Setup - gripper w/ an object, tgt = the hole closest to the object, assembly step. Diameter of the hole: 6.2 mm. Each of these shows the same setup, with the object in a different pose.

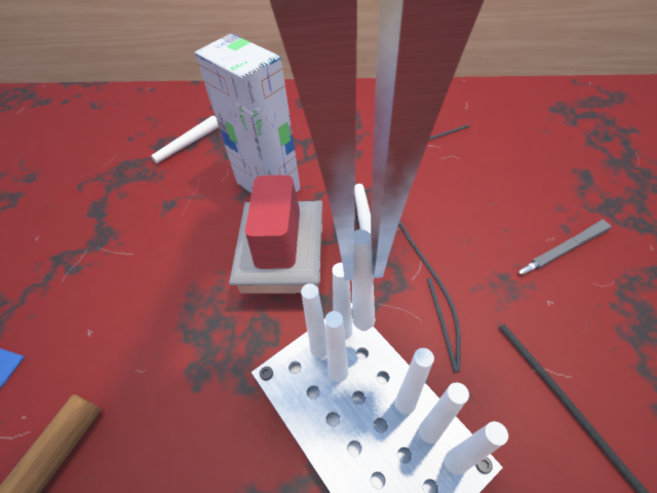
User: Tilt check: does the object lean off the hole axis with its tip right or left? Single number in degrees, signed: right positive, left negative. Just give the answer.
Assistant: 2.3
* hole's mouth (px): (362, 353)

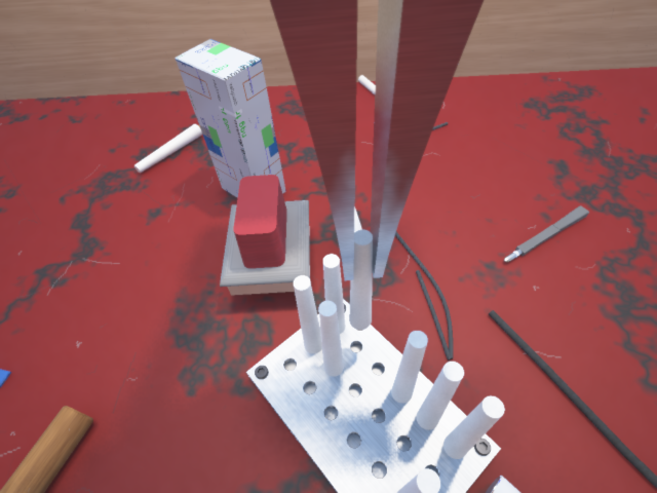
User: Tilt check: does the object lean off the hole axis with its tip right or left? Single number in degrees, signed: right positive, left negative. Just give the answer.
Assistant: 0.0
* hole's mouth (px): (356, 346)

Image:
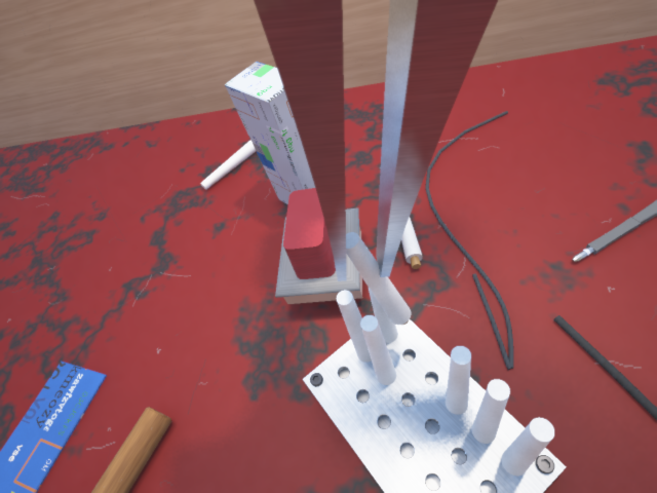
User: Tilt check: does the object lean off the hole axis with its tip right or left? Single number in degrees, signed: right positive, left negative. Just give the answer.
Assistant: 11.4
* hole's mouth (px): (409, 354)

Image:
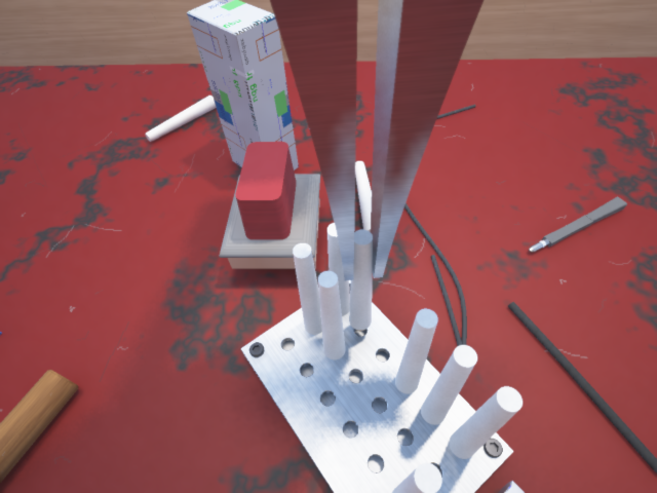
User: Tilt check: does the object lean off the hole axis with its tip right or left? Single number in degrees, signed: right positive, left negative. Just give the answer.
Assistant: 0.1
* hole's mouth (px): (360, 329)

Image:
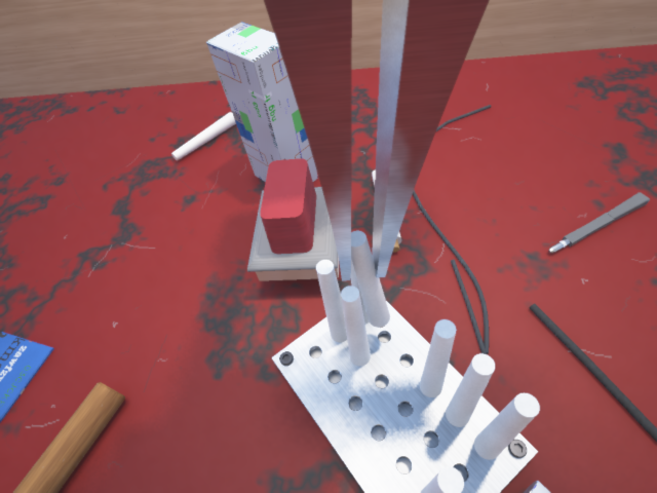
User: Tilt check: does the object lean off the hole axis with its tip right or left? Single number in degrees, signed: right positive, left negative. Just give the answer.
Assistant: 6.0
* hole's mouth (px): (384, 336)

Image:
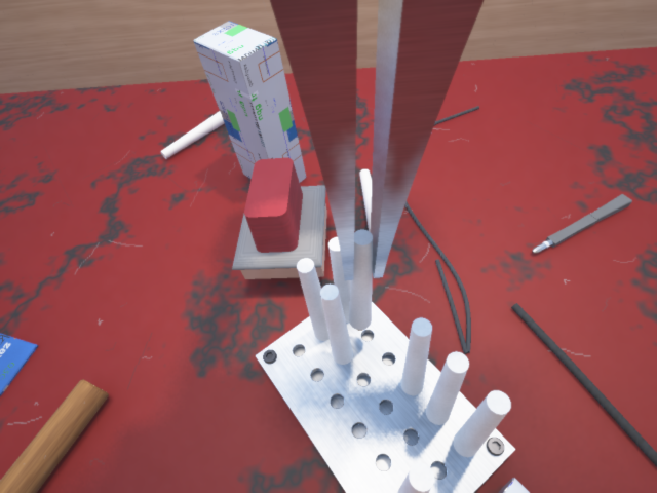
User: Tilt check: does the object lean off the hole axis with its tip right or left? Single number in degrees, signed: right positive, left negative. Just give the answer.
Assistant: -3.6
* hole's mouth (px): (367, 335)

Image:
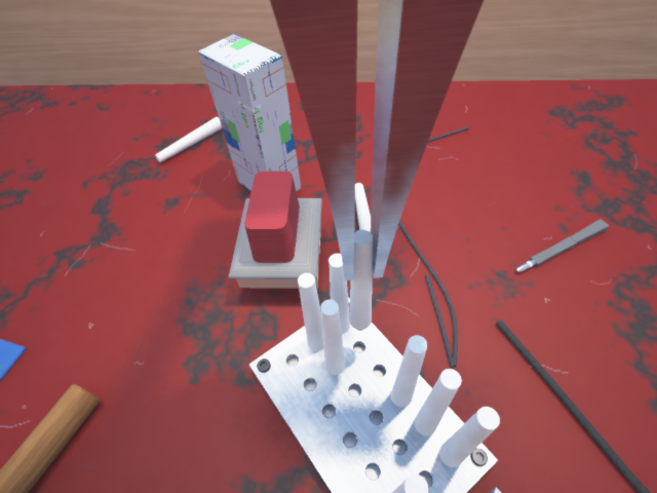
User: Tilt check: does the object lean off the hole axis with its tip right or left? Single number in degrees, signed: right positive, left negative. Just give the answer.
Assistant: 0.0
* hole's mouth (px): (359, 346)

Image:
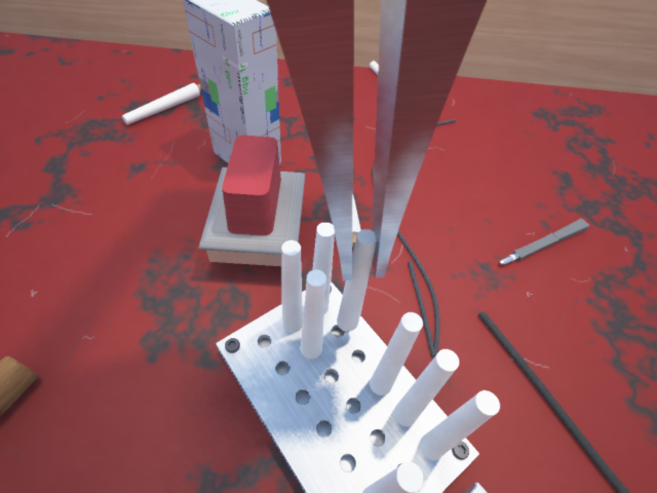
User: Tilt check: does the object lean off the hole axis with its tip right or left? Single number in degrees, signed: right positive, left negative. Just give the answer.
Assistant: -0.2
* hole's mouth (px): (337, 330)
